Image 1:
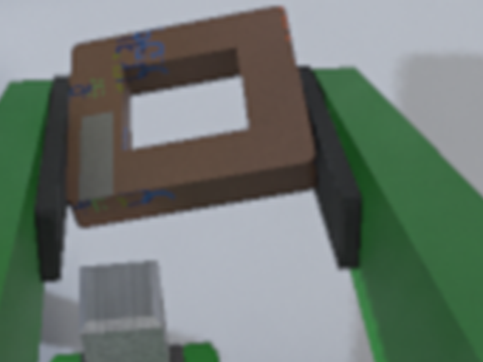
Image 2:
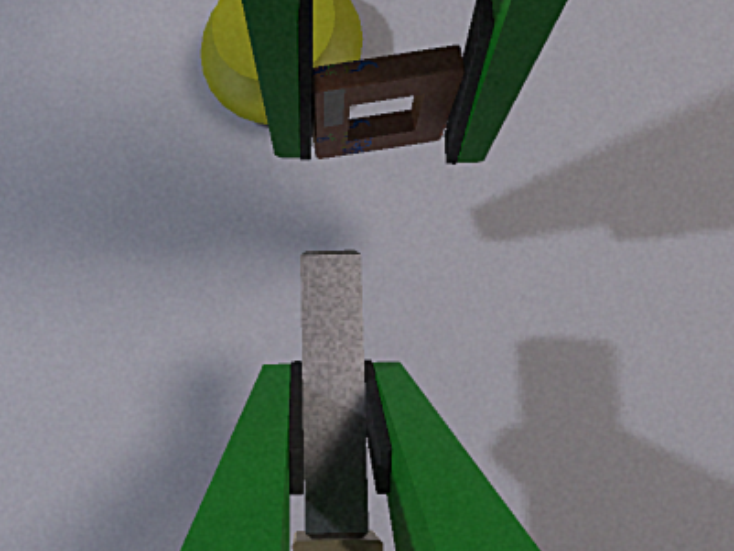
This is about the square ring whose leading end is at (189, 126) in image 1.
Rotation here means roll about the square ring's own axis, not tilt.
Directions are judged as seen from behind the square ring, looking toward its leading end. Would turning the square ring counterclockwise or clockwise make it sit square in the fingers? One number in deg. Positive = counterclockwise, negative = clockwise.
0
